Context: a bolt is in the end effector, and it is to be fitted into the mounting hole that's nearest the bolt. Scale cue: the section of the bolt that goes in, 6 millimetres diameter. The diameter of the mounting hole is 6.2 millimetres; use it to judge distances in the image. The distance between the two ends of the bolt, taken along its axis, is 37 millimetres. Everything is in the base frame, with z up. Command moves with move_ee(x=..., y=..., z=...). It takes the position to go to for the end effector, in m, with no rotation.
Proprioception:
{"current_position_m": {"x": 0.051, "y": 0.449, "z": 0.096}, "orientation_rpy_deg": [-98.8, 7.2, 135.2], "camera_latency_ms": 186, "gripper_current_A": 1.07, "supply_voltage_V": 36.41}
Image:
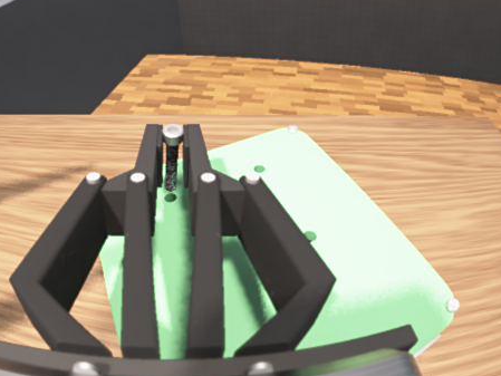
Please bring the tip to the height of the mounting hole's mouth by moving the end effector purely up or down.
move_ee(x=0.051, y=0.449, z=0.095)
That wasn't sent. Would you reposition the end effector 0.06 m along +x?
move_ee(x=0.111, y=0.449, z=0.096)
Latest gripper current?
1.07 A
